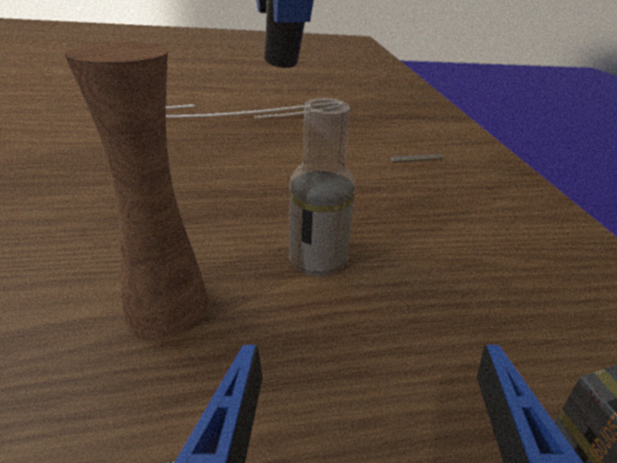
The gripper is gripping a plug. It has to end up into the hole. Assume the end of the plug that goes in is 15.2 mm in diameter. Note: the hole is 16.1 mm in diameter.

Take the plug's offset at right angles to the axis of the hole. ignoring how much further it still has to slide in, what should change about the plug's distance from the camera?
make it farther
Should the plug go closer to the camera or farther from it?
Farther
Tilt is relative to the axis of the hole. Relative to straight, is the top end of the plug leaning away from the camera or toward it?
It leans 14 degrees toward the camera.
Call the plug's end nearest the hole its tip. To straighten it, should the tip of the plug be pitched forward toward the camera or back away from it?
The tip should be pitched forward toward the camera.
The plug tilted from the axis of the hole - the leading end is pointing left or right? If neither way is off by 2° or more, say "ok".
Left
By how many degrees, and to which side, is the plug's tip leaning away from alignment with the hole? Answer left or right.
7 degrees, left
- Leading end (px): (281, 59)
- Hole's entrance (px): (327, 105)
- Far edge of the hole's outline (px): (326, 100)
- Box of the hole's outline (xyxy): [310, 100, 343, 111]
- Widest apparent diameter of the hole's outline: 33 px
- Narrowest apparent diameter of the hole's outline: 11 px
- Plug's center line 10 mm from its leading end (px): (283, 37)
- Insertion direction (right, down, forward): [-0.08, 0.89, 0.46]
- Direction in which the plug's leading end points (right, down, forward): [-0.22, 0.74, 0.63]
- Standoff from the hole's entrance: 23.3 mm
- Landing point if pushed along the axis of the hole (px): (281, 110)
